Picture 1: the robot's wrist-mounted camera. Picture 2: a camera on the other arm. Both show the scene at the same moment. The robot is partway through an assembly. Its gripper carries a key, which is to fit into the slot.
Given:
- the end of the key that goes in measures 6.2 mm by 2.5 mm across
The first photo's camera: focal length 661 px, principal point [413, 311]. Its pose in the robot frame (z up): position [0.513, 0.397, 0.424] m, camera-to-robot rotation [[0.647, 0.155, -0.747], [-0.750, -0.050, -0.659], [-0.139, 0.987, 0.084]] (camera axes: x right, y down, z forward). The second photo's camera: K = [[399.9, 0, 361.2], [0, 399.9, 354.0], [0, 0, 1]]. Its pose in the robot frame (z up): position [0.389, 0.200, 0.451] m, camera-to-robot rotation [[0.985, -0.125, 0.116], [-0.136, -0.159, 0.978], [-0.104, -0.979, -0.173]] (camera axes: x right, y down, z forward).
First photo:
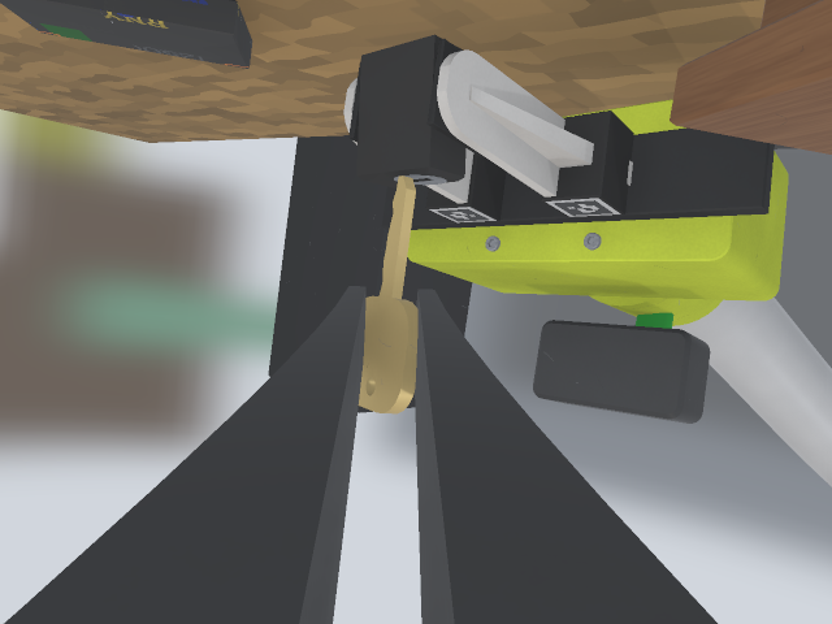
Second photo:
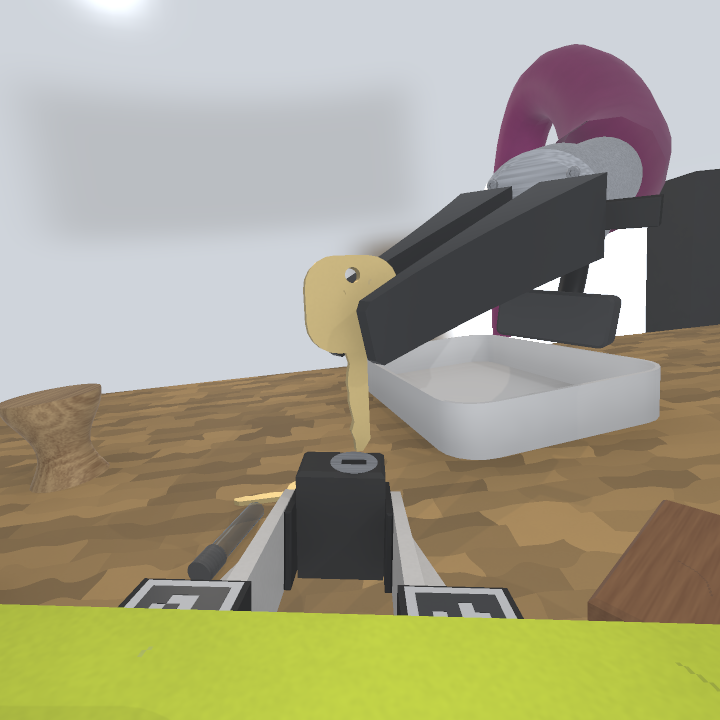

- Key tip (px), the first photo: [405, 177]
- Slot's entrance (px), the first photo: [420, 180]
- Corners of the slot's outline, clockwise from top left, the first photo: [405, 180], [427, 177], [435, 179], [413, 182]
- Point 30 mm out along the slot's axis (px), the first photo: [414, 310]
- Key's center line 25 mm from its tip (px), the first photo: [390, 289]
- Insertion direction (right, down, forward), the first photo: [0.04, -1.00, -0.02]
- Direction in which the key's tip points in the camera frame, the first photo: [0.13, -0.99, 0.00]
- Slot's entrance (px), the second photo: [354, 461]
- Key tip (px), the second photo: [358, 449]
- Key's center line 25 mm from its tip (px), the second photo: [354, 358]
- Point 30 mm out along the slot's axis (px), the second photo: [355, 347]
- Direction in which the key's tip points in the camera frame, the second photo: [0.04, 0.99, 0.11]
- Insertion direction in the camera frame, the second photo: [-0.01, 0.98, 0.19]
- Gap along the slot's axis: 0.0005 m
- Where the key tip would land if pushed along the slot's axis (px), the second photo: [358, 451]
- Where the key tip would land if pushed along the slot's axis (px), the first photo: [405, 175]
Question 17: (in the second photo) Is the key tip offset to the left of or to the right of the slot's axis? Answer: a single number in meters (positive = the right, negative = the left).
0.0012
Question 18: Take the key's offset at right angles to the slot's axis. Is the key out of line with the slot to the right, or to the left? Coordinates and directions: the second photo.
right
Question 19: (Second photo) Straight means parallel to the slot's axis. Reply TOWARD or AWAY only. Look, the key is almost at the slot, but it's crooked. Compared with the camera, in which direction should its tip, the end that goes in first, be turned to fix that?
AWAY
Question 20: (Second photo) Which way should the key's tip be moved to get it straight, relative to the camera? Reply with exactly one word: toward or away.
away
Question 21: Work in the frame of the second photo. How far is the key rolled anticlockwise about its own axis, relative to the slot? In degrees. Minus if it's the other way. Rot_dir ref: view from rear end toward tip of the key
17
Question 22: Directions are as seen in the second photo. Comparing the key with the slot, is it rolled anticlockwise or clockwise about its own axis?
Anticlockwise
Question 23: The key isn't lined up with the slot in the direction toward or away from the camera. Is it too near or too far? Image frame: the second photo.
Too far
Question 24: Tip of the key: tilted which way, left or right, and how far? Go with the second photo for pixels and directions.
3° to the right
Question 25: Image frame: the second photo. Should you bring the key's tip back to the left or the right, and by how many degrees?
The left, 3°
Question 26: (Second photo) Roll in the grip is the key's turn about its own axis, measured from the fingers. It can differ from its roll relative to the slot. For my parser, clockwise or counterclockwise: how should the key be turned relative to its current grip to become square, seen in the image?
counterclockwise
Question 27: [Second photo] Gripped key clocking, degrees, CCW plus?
-31°
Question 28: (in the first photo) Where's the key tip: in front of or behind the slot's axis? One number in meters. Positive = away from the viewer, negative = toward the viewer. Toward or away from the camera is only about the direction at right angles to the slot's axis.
-0.0055
